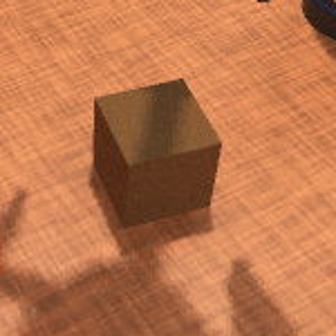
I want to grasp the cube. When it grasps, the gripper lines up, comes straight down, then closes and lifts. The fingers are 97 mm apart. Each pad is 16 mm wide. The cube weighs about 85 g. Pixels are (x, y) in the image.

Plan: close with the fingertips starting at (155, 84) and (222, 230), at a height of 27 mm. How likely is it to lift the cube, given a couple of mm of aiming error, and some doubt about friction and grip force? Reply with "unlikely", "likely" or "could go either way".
likely
